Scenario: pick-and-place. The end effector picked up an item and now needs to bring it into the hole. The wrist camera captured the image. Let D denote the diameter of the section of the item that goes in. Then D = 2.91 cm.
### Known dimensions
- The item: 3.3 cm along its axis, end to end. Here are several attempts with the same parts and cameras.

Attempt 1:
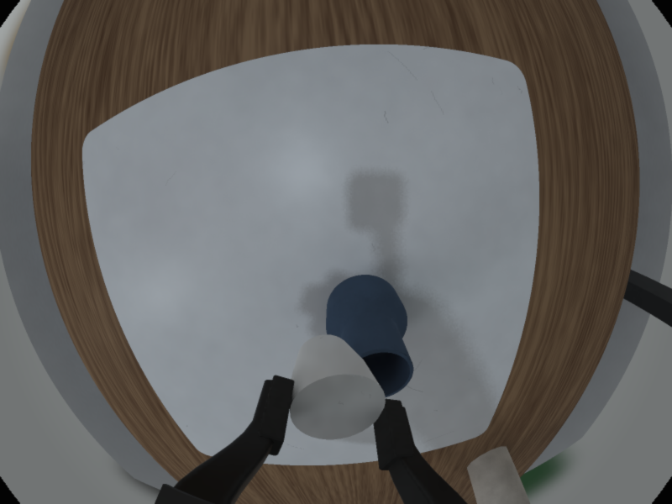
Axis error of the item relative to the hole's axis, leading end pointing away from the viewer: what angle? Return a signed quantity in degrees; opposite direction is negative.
+4

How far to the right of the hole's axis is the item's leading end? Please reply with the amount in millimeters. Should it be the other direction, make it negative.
-23

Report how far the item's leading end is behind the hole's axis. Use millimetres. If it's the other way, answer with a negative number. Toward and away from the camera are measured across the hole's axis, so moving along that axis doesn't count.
-18

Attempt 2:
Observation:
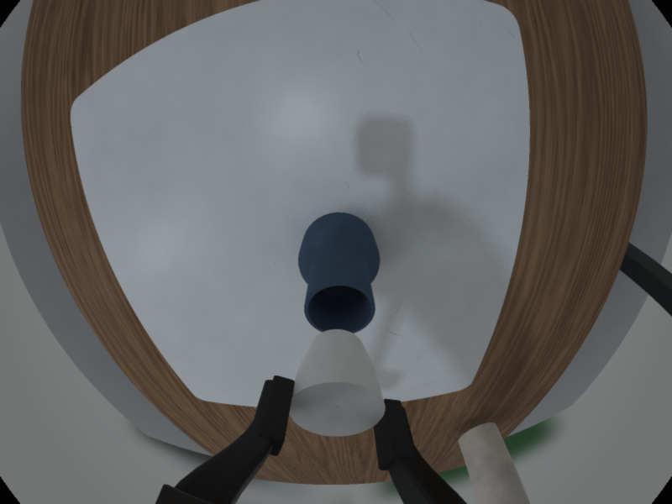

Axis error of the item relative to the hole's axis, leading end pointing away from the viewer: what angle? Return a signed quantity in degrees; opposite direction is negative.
+10

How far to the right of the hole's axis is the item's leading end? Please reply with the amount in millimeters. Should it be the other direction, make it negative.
-1

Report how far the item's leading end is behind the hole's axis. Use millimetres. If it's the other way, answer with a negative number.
+4

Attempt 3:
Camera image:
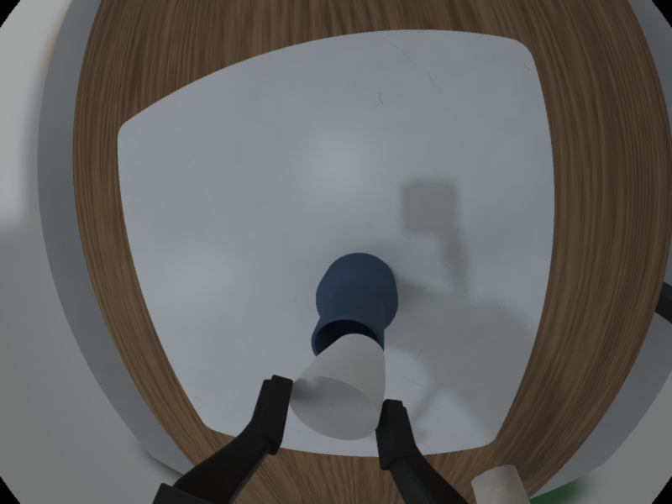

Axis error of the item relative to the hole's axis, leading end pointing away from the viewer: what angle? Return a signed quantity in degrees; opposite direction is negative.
+1

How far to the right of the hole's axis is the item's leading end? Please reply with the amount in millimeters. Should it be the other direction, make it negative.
+6

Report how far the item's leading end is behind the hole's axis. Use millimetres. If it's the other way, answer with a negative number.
-3

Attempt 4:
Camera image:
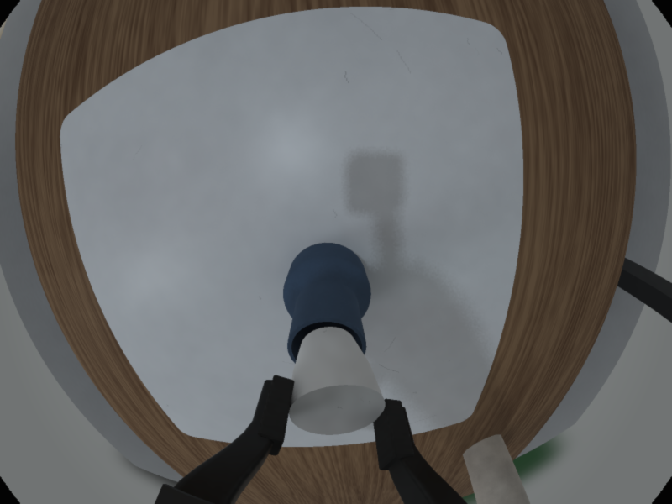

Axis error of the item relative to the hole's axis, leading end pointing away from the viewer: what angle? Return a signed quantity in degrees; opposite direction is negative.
-1

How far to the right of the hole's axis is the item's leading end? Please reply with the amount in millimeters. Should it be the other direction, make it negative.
+1

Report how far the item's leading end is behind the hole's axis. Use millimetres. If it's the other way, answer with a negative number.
-2

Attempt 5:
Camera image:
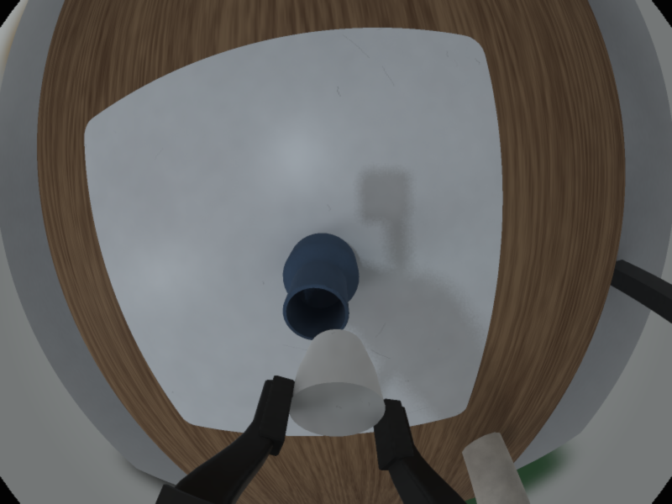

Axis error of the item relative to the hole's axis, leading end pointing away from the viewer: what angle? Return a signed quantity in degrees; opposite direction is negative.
0

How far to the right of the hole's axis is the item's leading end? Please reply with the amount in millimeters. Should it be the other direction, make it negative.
+11

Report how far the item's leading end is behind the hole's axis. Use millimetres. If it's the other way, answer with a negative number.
+2
